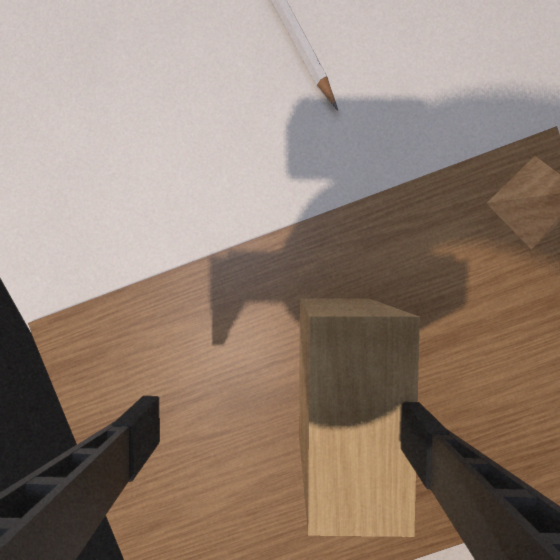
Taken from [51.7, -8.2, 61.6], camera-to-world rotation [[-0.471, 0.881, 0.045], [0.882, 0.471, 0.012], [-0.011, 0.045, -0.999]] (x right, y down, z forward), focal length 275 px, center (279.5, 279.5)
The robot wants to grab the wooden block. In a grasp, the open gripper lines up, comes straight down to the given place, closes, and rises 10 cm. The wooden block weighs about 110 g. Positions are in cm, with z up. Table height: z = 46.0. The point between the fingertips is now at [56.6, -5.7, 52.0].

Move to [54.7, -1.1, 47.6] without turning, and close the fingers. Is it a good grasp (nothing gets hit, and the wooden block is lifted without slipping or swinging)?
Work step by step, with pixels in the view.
Open fingertips: [294, 382] and [460, 385]
Their height above the table: 1.6 cm
Way in: clear.
The fingers overlap it by 4.2 cm from their tips.
Width at the pads: 3.9 cm
Once gripped, the pads press on it head-on.
Weight: about 110 g
Center of mass: [345, 392], 0.1 cm horizontally from the middle of where it's gripped
The pads can hold that.
Answer: Yes

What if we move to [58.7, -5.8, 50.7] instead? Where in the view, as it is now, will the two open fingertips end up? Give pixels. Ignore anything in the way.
[149, 445] and [360, 451]

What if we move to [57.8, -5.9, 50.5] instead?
[158, 421] and [364, 426]

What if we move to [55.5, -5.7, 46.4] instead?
[213, 348] and [367, 351]

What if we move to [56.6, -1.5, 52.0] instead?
[263, 473] and [503, 480]

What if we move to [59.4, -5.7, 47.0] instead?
[178, 413] and [335, 416]

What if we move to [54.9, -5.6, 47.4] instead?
[216, 344] and [380, 348]
